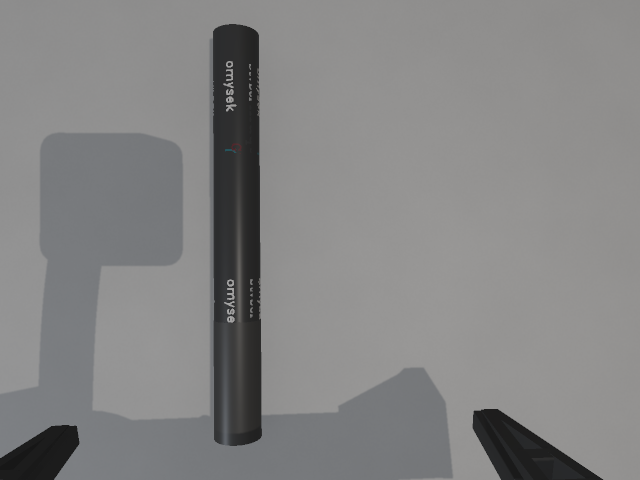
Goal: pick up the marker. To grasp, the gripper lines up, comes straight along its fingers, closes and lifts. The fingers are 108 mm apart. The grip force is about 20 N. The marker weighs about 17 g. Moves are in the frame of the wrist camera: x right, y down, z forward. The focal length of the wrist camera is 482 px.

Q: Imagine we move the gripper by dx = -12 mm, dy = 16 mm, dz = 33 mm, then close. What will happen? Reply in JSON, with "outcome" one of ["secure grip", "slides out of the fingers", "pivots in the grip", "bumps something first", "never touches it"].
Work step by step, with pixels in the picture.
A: Open fingertips: (91, 442) and (406, 429)
Their height above the table: 8 mm
Way in: clear.
The fingers overlap it by 8 mm from their tips.
Width at the pads: 15 mm
Once gripped, the pads press on it about 5° from head-on.
Weight: about 17 g
Center of mass: (237, 234)
The pads can hold that.
Answer: {"outcome": "secure grip"}

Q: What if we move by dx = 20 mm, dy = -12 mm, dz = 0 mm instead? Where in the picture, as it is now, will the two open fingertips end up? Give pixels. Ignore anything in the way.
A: (151, 389) and (543, 375)

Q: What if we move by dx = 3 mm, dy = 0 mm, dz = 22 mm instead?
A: (123, 406) and (459, 393)

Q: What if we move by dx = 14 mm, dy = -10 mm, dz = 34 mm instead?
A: (168, 364) and (481, 353)
